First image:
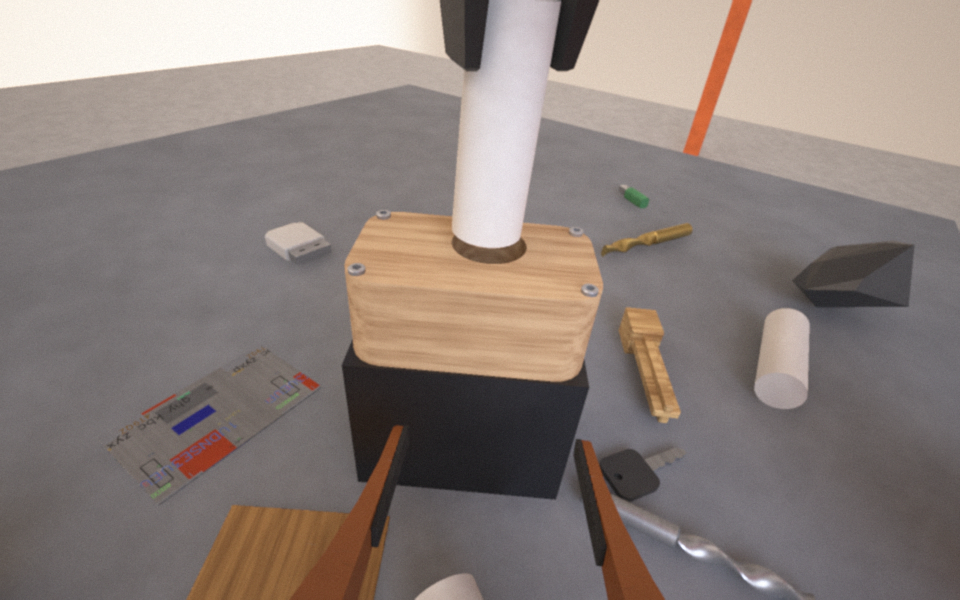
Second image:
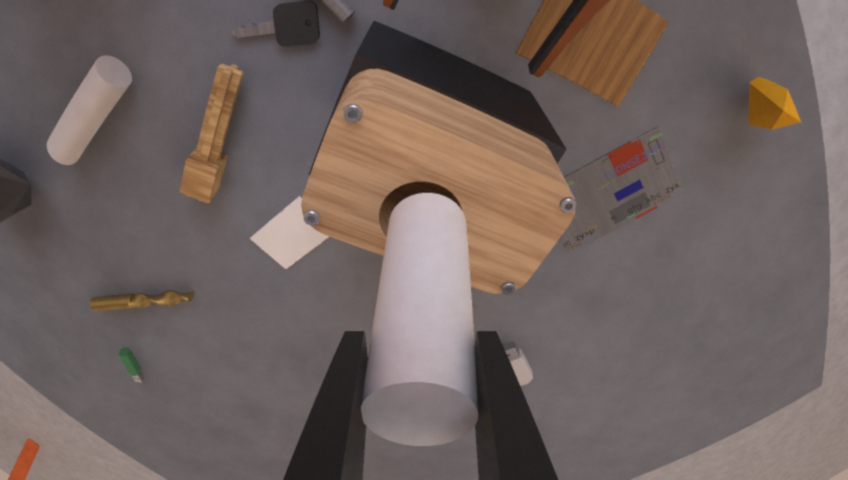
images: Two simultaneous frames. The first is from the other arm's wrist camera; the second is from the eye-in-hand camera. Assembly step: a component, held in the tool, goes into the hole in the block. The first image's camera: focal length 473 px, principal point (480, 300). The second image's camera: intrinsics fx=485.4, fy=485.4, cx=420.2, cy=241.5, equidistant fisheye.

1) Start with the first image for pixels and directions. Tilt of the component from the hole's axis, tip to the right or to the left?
Left
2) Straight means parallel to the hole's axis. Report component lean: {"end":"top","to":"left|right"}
{"end":"top","to":"right"}
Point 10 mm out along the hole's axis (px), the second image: (420, 235)
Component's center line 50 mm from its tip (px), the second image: (422, 339)
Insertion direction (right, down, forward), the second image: [0.00, -0.59, 0.81]
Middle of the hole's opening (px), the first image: (489, 243)
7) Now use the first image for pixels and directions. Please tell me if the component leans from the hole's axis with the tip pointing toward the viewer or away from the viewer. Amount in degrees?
Toward, 1 deg
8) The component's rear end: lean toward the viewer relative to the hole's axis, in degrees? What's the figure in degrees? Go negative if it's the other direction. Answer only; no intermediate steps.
-1
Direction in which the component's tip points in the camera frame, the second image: [0.04, -0.59, 0.81]
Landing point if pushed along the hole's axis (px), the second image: (427, 215)
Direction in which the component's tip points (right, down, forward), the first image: [-0.10, 0.81, 0.58]
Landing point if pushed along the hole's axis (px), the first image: (484, 246)
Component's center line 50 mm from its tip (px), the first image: (504, 84)
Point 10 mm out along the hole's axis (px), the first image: (491, 219)
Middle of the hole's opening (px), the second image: (420, 218)
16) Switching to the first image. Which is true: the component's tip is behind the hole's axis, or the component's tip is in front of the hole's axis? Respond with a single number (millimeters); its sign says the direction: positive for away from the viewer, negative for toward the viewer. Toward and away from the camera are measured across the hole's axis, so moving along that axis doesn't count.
-1.9
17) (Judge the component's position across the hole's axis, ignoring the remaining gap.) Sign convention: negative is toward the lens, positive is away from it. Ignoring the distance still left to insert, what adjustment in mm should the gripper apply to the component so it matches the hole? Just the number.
1.9
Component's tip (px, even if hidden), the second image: (427, 224)
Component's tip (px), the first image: (486, 232)
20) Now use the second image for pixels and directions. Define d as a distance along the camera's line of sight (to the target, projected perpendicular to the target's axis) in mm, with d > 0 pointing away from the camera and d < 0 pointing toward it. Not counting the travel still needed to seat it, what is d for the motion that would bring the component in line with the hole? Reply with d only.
1.1
